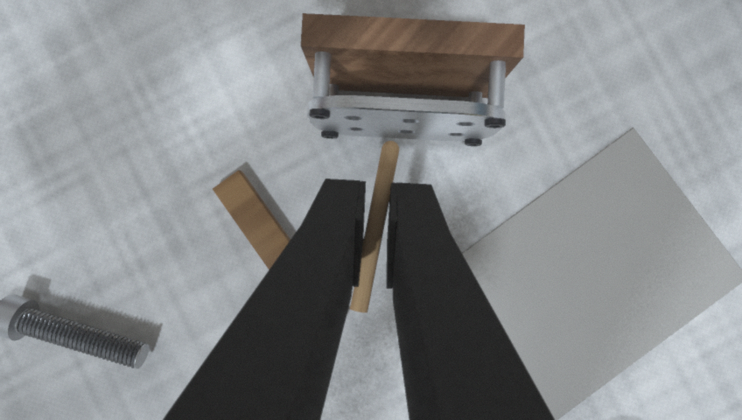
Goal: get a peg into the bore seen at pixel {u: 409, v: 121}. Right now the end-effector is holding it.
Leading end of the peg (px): (392, 141)
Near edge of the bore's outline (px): (409, 118)
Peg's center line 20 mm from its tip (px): (378, 211)
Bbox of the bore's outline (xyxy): [399, 118, 419, 123]
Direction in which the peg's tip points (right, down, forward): [0.19, -0.98, 0.04]
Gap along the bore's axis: 11.1 mm
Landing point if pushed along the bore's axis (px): (394, 101)
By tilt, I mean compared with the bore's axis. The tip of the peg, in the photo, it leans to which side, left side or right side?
right
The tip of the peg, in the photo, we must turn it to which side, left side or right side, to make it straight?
left
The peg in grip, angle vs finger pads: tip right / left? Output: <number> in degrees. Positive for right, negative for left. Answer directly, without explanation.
8
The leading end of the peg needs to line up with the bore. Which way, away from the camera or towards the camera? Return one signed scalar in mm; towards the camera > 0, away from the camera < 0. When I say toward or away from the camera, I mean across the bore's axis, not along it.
-24.2
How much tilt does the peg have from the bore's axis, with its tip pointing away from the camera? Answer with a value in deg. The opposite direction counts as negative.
1
